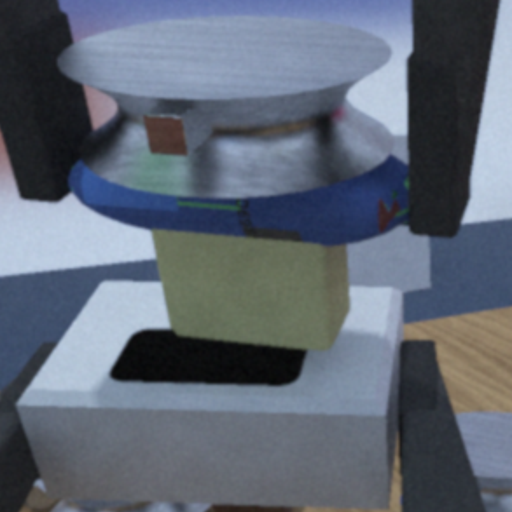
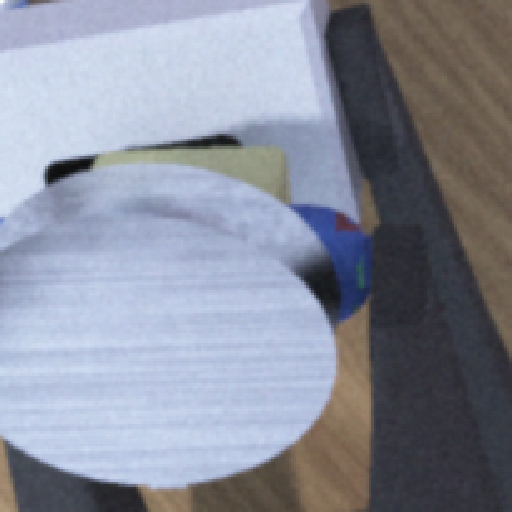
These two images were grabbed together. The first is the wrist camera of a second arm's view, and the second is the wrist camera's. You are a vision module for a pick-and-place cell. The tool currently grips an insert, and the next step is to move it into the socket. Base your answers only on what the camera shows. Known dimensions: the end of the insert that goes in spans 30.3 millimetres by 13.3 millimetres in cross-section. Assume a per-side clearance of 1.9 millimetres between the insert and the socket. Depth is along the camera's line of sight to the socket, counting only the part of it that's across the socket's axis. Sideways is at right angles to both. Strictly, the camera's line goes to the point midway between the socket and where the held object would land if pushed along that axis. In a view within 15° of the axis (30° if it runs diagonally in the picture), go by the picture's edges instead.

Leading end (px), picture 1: (262, 323)
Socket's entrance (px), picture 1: (212, 355)
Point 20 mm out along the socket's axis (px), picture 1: (195, 259)
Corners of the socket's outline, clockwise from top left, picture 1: (134, 327), (312, 332), (297, 386), (103, 381)
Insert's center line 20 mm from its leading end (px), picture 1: (249, 224)
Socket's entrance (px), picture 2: (152, 193)
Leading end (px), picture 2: (196, 184)
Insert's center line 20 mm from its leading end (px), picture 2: (177, 246)
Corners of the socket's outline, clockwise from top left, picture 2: (37, 163), (239, 130), (263, 221), (69, 252)
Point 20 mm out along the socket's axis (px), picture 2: (129, 254)
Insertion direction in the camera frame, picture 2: [-0.01, -0.51, 0.86]
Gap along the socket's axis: 5 mm
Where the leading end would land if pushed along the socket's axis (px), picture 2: (201, 169)
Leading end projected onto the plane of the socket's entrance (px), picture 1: (265, 348)
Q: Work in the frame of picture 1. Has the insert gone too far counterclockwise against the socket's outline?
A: No
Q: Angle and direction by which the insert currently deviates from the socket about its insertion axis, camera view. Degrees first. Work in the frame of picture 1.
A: 8° clockwise
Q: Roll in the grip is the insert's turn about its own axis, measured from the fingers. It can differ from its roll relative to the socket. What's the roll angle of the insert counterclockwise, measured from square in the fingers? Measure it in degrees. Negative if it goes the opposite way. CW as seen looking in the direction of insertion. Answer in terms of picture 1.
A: 0
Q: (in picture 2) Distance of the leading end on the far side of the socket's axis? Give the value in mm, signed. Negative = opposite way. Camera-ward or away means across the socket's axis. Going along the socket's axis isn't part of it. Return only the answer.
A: -7
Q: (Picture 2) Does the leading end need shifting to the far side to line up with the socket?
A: Yes
